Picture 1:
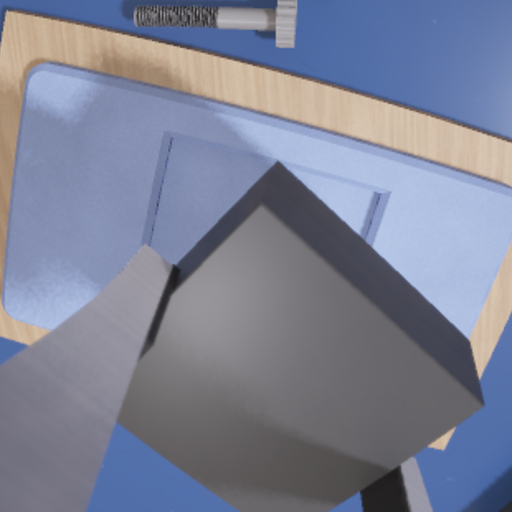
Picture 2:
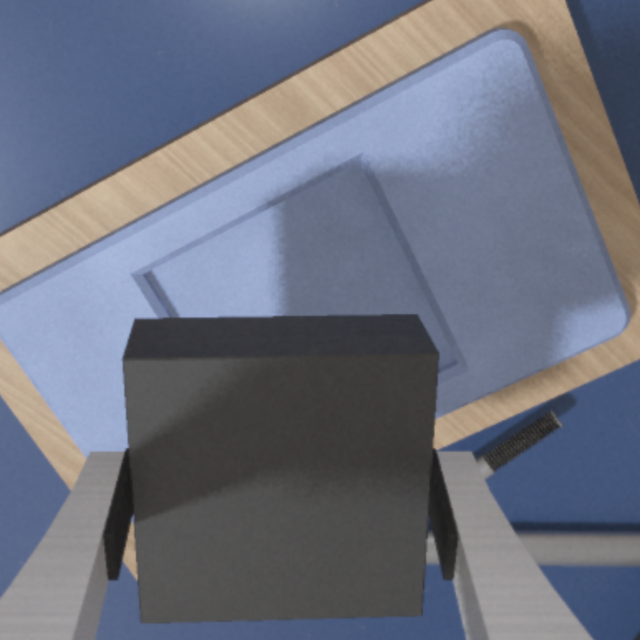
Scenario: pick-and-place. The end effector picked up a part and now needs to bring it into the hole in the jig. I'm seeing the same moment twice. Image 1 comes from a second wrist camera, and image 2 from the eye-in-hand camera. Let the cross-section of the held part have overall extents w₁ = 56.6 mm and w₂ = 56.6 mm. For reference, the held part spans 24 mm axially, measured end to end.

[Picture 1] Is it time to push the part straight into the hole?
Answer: No. Swing the part's tail end 3° right and 2° closer to the camera, pivoting on its leading end. Turn it 28° counterclockwise, as seen from its tail end. Move the part 12 mm left and 4 mm farther from the camera. Then push it straight in.

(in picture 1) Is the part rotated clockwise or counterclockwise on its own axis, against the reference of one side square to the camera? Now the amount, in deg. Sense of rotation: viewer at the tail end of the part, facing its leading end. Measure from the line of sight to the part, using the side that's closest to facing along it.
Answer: Clockwise, 33°
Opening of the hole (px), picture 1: (249, 263)
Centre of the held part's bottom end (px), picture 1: (286, 337)
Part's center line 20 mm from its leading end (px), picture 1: (275, 391)
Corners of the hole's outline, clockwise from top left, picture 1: (169, 138), (382, 195), (320, 373), (132, 324)
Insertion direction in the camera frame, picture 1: [0.05, -0.41, 0.91]
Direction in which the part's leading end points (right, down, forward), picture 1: [0.11, -0.44, 0.89]
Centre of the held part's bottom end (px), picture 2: (277, 443)
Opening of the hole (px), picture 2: (304, 323)
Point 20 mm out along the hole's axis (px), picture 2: (308, 356)
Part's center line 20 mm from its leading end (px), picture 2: (281, 487)
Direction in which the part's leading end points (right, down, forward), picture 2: [-0.04, -0.39, 0.92]
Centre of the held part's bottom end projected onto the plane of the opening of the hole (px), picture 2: (275, 359)
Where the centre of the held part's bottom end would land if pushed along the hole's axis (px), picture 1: (293, 257)
